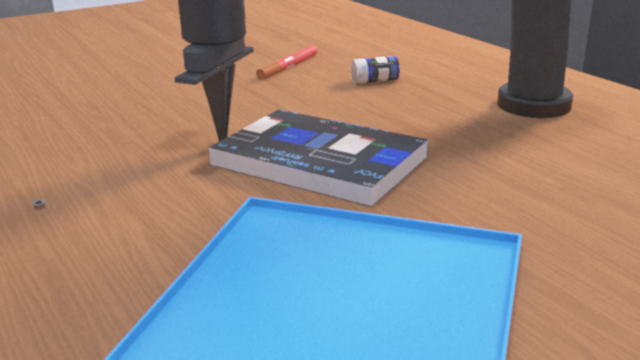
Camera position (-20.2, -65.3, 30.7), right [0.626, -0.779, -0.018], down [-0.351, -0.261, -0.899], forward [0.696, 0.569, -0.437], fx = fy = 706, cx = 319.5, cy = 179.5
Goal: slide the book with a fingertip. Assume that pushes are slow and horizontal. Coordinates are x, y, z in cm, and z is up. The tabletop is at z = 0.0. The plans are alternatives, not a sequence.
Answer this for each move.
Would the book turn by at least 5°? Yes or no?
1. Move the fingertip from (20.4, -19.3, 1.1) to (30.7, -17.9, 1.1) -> Yes
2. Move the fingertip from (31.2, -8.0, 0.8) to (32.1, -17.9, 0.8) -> No
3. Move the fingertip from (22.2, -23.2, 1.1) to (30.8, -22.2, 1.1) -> No
